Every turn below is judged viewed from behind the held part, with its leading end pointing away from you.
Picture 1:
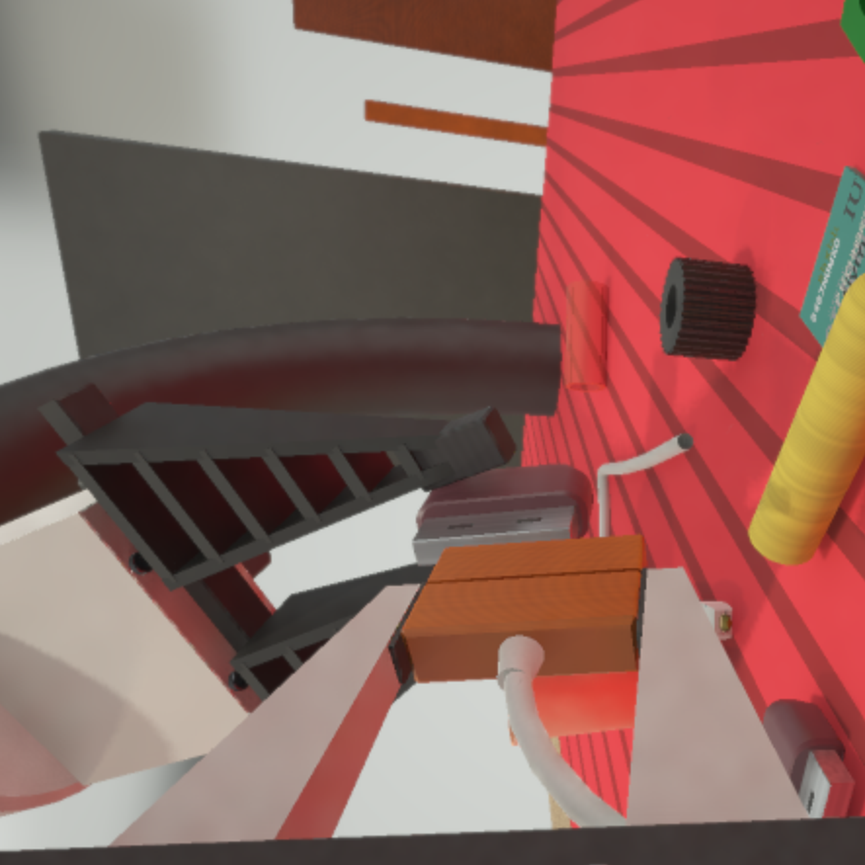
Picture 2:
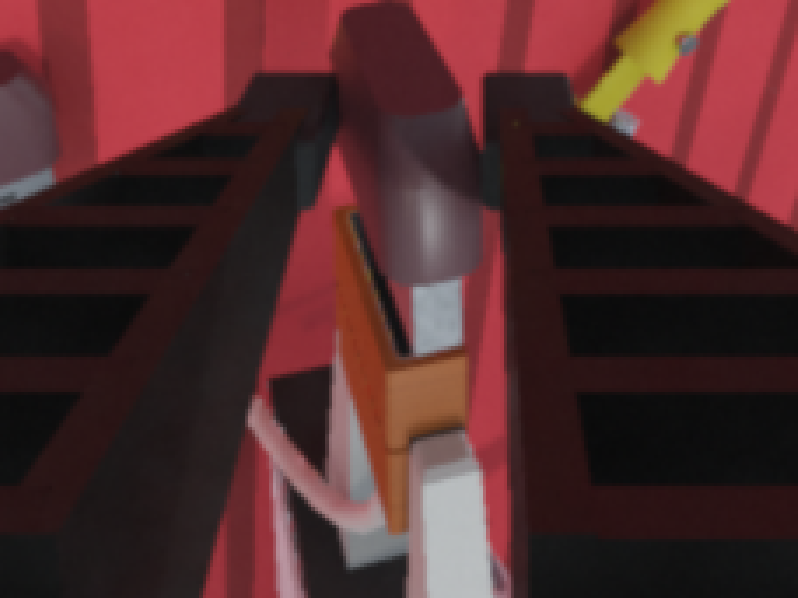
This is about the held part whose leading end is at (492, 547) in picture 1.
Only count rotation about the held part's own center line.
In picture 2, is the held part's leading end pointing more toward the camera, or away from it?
away
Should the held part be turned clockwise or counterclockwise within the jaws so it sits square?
clockwise
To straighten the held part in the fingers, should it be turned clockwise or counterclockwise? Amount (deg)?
clockwise, 17.6 degrees
